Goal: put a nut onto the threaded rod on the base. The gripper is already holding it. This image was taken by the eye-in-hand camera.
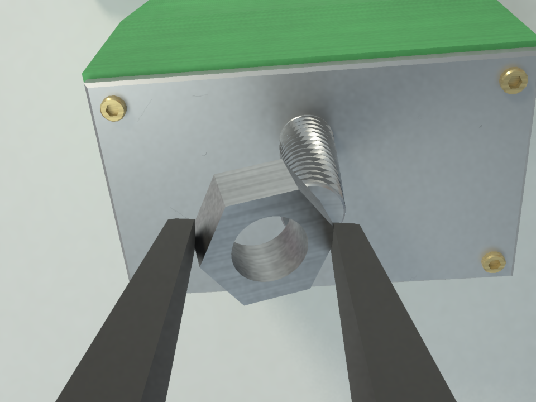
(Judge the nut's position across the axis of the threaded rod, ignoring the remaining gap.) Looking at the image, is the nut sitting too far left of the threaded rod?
Yes
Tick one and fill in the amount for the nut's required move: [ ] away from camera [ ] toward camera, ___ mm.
Away from camera, 3 mm
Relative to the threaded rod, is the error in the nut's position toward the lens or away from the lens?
Toward the lens
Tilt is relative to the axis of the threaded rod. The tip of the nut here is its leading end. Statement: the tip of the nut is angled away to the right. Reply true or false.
false
